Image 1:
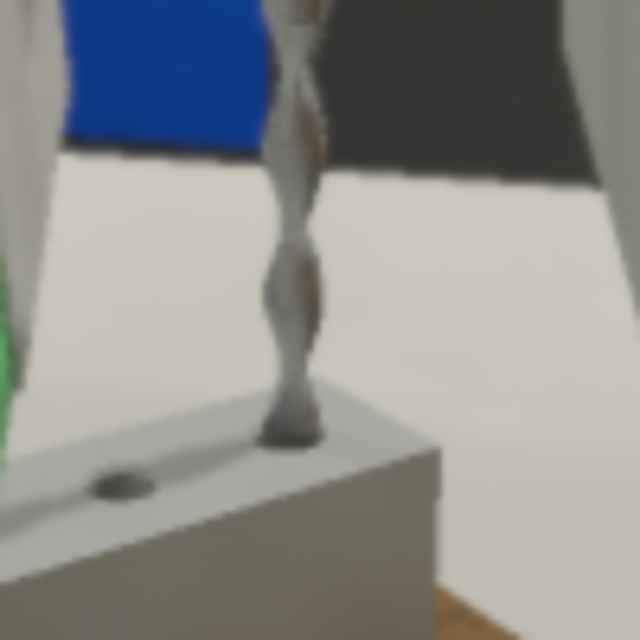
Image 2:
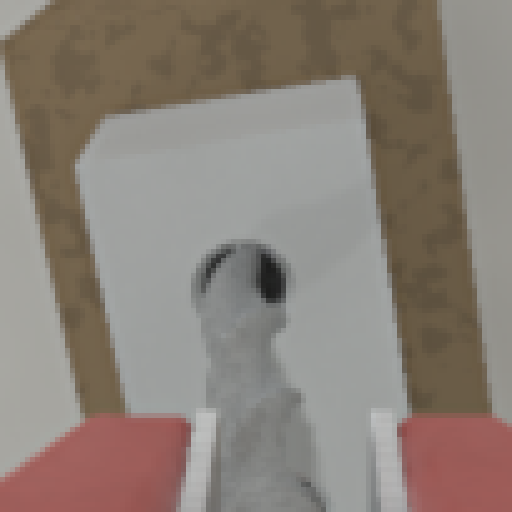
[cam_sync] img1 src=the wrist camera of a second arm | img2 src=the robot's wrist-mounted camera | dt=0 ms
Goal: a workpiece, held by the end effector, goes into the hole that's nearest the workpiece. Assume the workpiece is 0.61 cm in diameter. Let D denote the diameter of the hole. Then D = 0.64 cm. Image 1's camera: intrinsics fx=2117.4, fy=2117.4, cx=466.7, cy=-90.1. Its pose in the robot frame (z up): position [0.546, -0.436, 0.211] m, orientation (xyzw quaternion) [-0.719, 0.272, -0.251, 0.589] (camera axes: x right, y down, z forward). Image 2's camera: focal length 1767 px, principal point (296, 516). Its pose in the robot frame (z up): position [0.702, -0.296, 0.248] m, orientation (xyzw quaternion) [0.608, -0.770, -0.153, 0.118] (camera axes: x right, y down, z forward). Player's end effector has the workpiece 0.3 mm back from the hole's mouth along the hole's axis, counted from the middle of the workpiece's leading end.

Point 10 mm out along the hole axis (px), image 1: (287, 338)
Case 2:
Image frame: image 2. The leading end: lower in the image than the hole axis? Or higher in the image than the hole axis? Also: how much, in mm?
1 mm higher
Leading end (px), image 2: (239, 282)
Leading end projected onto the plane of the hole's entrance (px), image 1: (291, 432)
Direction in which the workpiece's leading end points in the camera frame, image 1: [-0.03, 0.96, 0.27]
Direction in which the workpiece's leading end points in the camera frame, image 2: [-0.07, -0.43, 0.90]
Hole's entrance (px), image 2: (243, 291)
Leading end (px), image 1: (291, 429)
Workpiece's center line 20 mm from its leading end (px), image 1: (293, 242)
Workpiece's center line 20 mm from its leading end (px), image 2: (251, 377)
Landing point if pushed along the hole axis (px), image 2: (239, 281)
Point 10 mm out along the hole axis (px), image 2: (239, 329)
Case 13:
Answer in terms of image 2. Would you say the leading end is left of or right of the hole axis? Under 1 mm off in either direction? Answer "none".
none
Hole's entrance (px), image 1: (285, 435)
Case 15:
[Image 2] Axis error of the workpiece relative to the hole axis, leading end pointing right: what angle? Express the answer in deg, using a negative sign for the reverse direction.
-4
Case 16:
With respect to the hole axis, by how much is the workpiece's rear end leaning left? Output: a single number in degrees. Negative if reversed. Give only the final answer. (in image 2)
-4
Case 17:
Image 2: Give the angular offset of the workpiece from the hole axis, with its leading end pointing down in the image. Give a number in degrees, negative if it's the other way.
-3
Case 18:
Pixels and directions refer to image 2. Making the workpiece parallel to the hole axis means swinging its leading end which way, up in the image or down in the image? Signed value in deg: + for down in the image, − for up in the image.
3
